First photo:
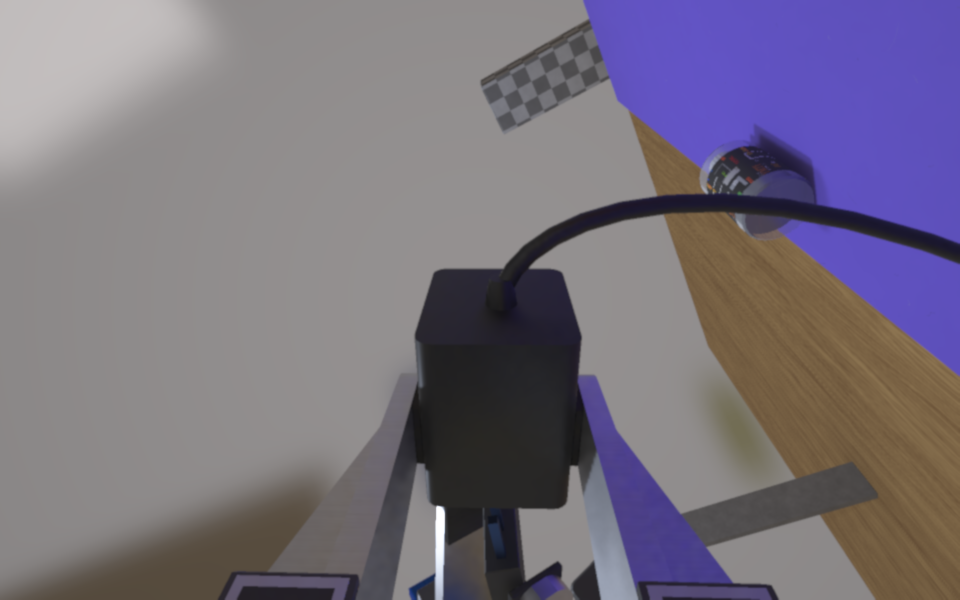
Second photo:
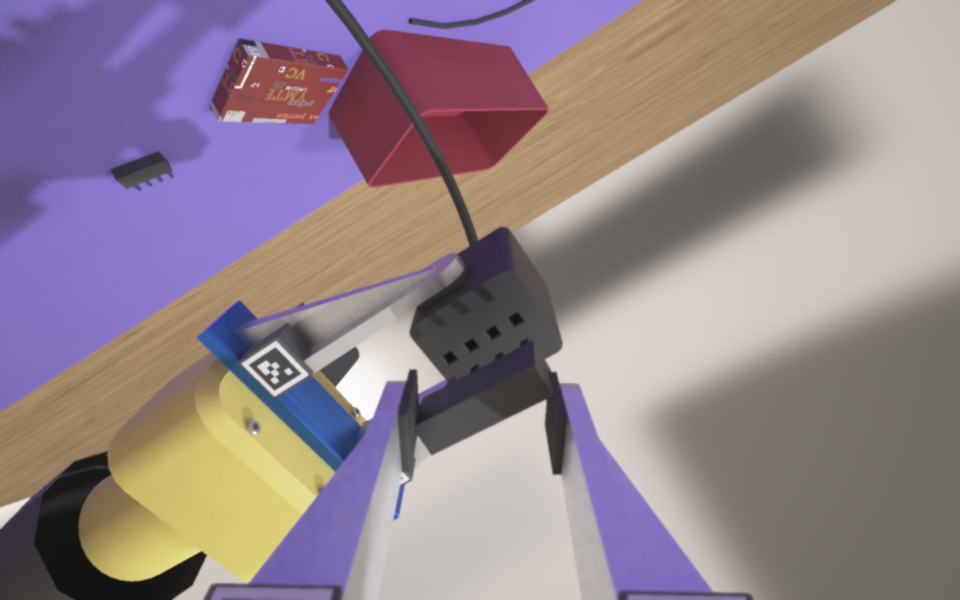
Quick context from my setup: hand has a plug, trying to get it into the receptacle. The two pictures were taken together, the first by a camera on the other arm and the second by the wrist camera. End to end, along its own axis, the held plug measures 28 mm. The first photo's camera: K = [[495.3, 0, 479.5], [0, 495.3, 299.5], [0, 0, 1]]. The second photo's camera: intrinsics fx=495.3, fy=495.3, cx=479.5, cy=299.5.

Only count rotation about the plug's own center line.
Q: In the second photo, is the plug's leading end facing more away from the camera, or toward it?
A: Away
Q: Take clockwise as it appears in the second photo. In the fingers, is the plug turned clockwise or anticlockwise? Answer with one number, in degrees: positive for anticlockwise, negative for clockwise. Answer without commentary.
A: +32
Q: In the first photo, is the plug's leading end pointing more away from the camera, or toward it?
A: Toward
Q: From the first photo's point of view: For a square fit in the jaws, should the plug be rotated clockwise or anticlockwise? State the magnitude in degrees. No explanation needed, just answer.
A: 32° anticlockwise
